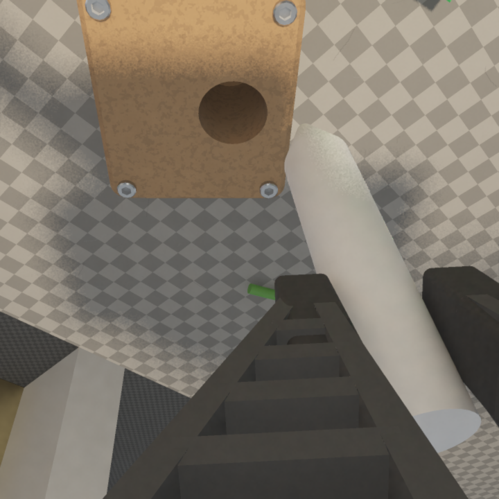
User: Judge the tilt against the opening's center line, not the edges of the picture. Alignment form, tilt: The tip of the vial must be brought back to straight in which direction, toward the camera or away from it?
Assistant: The tip must be brought back 2° away from the camera.

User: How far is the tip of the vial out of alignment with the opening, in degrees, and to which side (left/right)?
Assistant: 4 degrees, left

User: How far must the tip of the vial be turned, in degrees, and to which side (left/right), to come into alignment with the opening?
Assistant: 4 degrees, right

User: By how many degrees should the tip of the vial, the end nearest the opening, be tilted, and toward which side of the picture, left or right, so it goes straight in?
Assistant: 4° to the right

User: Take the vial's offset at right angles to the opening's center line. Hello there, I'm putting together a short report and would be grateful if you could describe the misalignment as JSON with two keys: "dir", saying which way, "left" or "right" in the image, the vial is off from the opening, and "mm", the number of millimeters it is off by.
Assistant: {"dir": "right", "mm": 19}

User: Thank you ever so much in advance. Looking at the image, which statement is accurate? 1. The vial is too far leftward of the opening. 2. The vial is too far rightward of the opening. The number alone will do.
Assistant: 2

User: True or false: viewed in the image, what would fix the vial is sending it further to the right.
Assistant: False
